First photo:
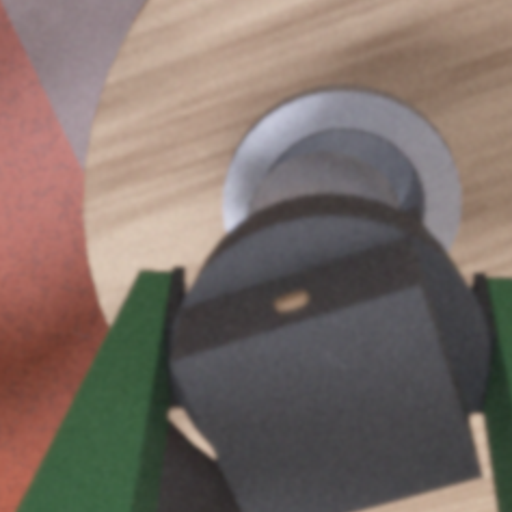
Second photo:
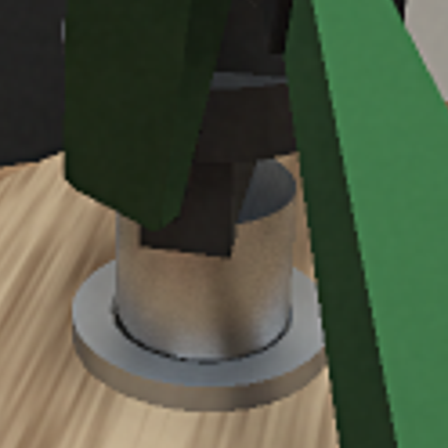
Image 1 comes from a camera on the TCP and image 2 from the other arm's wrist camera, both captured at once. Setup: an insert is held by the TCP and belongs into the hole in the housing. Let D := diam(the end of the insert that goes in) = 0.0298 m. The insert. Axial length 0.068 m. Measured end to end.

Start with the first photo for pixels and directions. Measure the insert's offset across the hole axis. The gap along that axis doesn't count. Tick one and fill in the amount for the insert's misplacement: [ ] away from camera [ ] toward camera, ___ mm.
Away from camera, 1.9 mm

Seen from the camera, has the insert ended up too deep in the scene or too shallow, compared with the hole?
Too deep

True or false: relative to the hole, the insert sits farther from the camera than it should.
True

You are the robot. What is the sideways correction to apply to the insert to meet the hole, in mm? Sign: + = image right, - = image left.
+3.5 mm
